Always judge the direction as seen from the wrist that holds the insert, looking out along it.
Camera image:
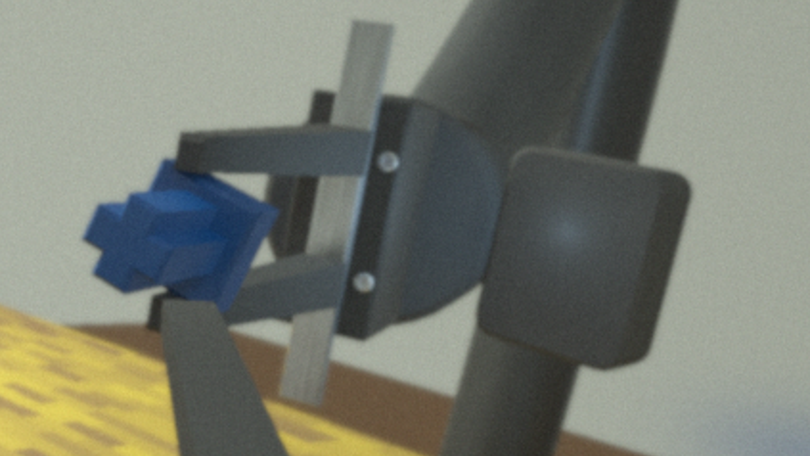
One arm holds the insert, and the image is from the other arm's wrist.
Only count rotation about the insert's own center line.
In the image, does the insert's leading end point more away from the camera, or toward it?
Toward

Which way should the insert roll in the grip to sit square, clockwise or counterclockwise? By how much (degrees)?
Clockwise, 17°
